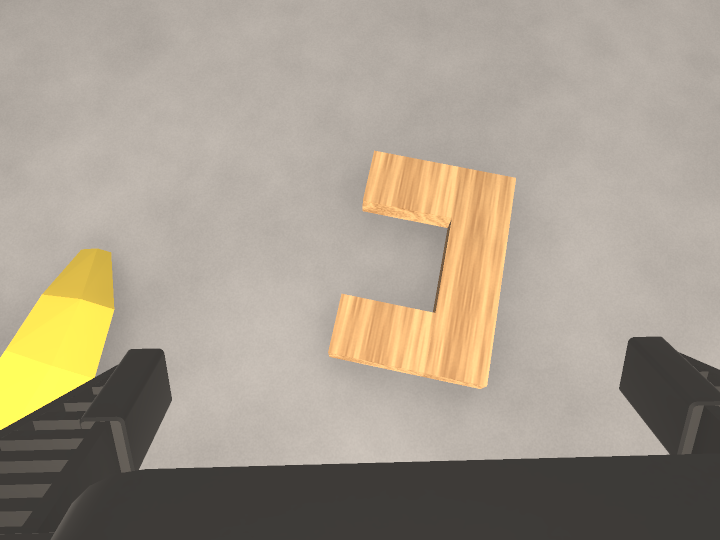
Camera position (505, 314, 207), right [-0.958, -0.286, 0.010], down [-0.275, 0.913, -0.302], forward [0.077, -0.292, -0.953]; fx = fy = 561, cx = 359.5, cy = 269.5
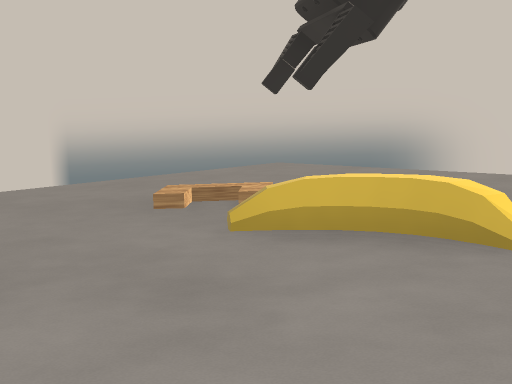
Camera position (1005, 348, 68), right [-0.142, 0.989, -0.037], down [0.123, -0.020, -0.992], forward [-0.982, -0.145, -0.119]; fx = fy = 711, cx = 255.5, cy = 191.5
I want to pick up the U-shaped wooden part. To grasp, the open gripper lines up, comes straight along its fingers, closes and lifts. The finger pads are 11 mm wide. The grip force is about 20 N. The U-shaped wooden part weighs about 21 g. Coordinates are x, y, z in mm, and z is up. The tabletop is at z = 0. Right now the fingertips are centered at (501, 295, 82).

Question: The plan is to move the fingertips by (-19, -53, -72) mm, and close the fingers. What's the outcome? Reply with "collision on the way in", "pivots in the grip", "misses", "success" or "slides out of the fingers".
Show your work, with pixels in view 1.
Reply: Open fingertips: (333, 274) and (605, 268)
Their height above the table: 10 mm
Way in: clear.
The fingers overlap it by 6 mm from their tips.
Width at the pads: 23 mm
Once gripped, the pads press on it about 10° from head-on.
Weight: about 21 g
Center of mass: (436, 267)
The pads can hold that.
Answer: success
